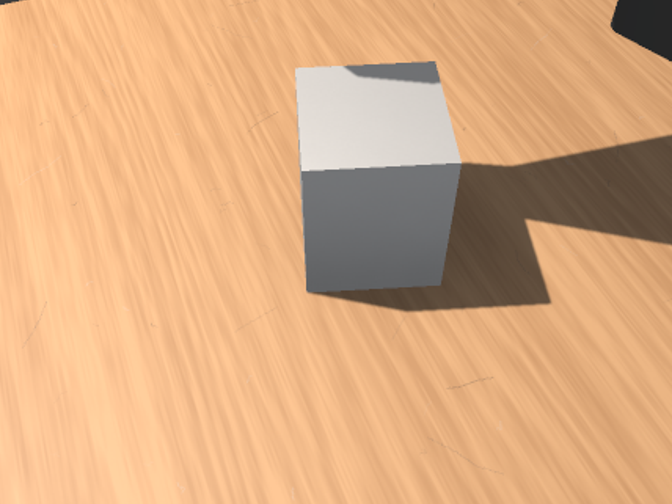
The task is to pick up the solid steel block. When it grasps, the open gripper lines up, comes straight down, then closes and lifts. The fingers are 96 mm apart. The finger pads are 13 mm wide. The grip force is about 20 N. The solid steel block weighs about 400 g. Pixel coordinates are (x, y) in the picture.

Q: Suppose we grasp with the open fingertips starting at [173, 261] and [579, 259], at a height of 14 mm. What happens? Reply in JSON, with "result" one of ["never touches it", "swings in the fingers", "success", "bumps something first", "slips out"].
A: {"result": "success"}
